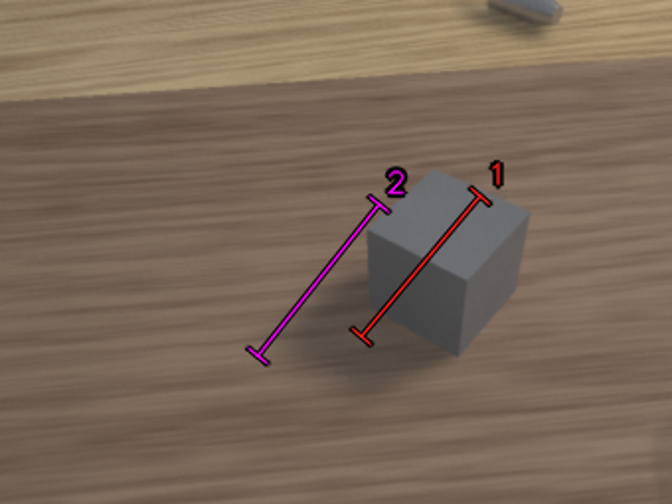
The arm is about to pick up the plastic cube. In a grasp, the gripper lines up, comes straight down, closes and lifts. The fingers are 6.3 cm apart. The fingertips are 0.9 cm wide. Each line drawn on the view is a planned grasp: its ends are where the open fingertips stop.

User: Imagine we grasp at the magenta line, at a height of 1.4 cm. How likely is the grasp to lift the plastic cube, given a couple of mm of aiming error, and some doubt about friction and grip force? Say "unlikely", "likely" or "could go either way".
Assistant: unlikely
